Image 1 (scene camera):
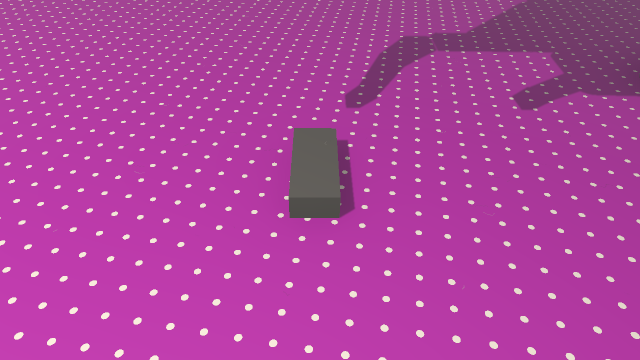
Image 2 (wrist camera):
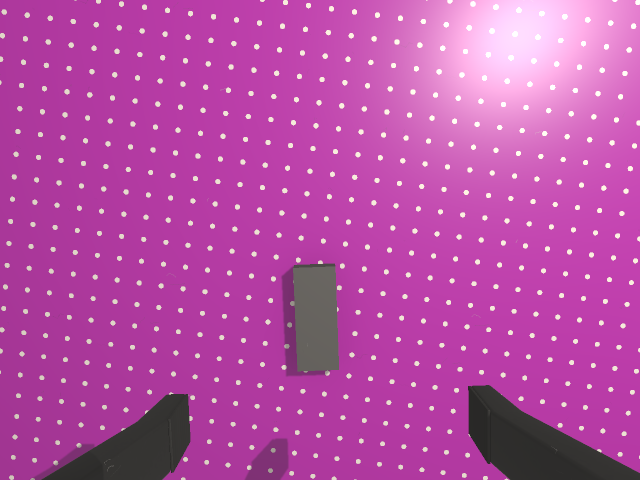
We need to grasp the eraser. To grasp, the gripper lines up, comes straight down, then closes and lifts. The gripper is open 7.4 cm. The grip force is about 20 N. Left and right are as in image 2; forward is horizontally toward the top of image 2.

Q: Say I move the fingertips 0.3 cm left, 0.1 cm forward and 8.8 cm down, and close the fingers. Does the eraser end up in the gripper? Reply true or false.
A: false

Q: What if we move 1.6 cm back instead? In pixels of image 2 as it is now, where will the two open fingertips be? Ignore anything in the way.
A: [190, 474] and [466, 467]

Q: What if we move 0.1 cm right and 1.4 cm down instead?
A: [207, 394] and [458, 387]

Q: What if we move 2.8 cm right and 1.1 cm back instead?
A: [295, 458] and [572, 450]

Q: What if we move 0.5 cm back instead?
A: [190, 436] and [467, 428]
